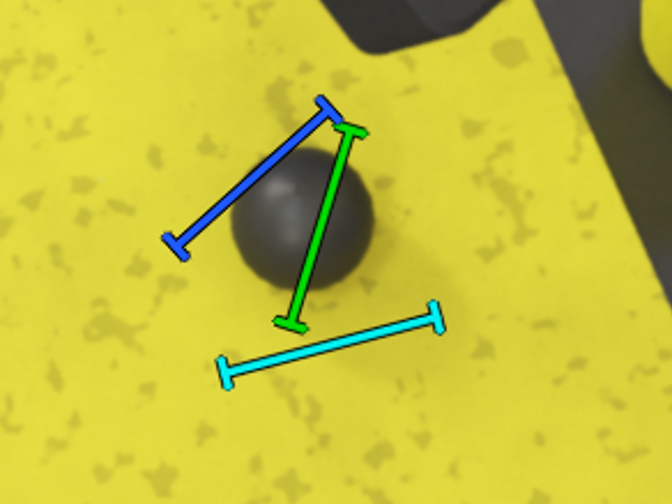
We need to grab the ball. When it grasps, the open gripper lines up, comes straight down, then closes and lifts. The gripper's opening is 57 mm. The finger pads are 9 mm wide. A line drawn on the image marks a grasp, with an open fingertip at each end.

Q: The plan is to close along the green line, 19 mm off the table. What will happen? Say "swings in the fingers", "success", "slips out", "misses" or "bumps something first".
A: success
